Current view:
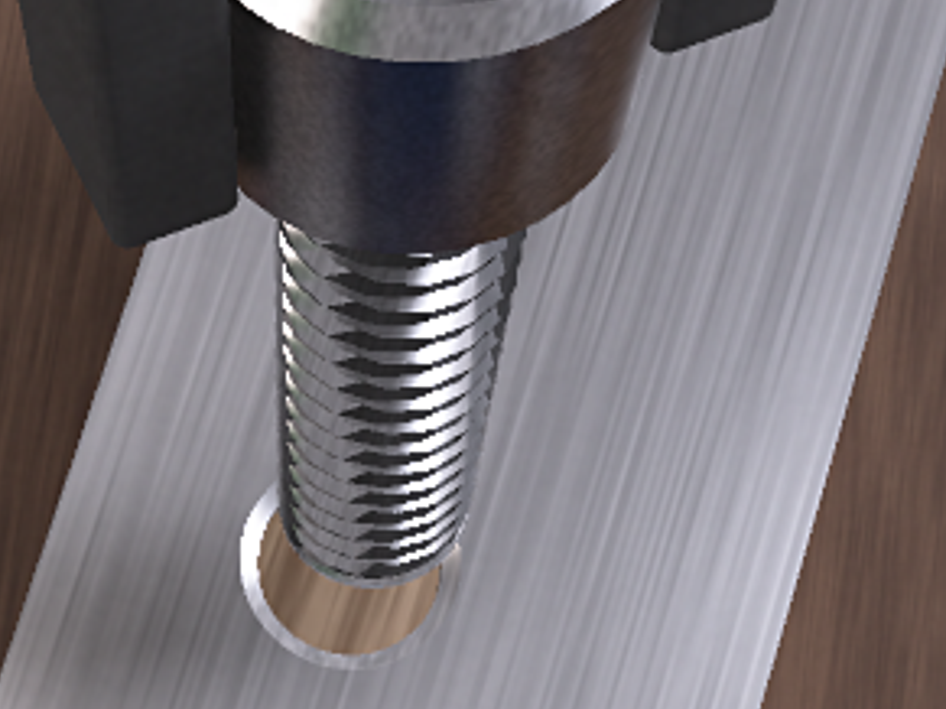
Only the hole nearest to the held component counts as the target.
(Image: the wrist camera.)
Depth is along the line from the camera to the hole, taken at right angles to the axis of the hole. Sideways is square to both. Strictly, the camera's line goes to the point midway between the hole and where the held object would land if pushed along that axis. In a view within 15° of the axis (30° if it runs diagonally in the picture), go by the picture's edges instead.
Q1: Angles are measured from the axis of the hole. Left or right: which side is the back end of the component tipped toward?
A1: Left
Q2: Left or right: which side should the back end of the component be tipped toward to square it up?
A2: Right
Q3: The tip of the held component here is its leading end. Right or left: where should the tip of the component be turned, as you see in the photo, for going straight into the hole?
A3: left
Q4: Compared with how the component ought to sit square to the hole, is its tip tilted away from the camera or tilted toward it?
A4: Toward it
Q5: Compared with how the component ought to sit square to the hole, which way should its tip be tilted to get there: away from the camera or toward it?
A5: Away from the camera
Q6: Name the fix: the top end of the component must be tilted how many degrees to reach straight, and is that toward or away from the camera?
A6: 8 degrees toward the camera
